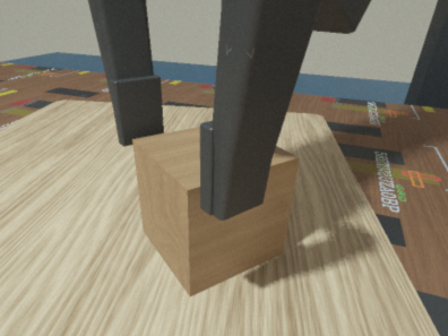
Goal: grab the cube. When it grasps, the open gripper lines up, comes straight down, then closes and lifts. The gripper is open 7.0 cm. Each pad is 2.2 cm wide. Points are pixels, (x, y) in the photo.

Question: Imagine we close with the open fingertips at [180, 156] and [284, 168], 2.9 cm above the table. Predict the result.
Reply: It slips out as the fingers close.
